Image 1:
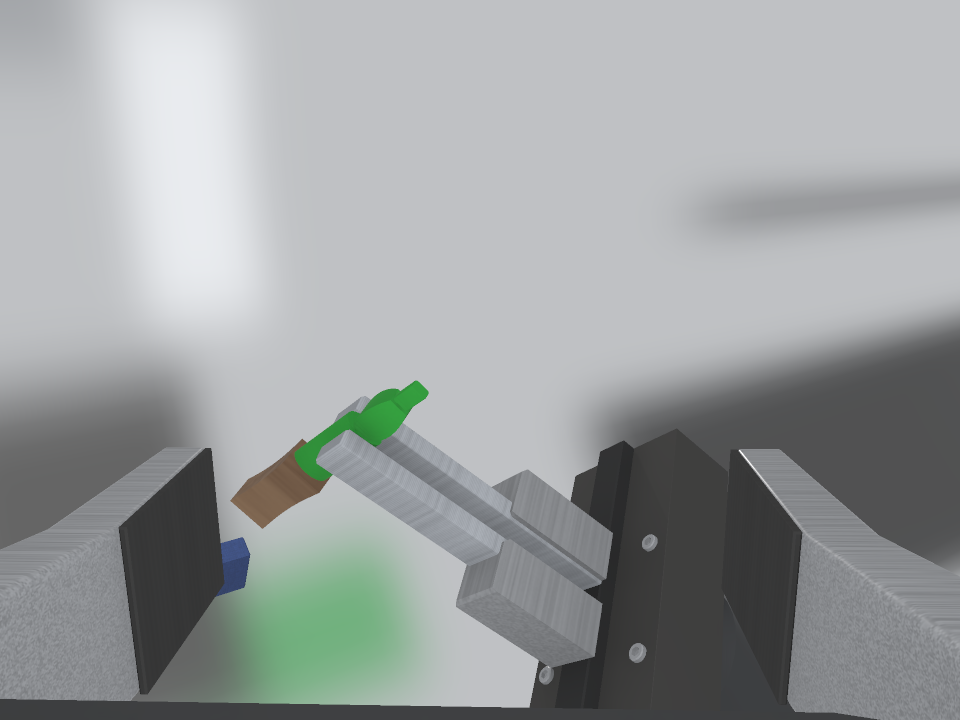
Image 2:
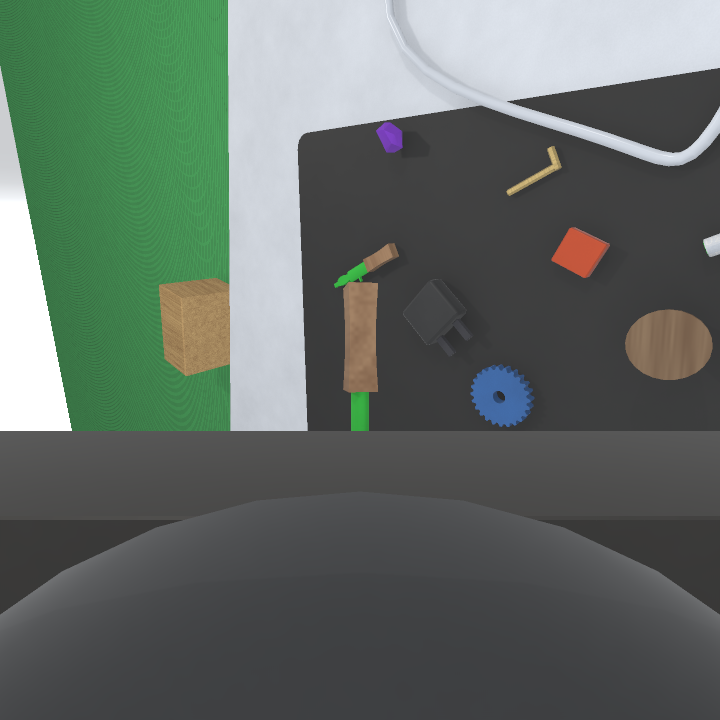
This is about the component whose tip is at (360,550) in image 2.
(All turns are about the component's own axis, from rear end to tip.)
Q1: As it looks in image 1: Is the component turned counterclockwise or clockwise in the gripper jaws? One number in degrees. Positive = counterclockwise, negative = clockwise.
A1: -10

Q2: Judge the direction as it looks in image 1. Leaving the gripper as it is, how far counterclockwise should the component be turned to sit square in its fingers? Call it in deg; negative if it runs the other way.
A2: +10

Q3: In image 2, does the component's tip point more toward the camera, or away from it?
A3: Away

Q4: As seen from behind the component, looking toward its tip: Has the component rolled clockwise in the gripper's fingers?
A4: No
